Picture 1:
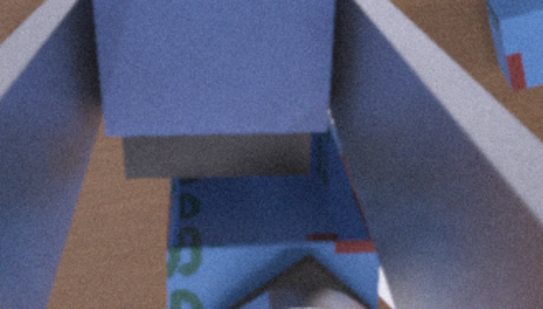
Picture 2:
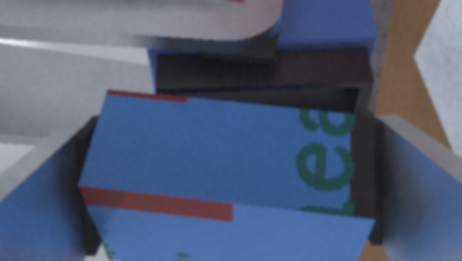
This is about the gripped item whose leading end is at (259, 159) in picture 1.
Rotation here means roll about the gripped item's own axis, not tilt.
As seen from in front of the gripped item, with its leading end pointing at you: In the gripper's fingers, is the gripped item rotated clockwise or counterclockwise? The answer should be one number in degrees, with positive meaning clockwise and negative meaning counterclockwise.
-1
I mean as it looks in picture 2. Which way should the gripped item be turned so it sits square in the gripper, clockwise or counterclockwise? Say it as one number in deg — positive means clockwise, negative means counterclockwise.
-1
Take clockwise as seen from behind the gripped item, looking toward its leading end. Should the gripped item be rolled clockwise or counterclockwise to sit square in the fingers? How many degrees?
Counterclockwise, 1°
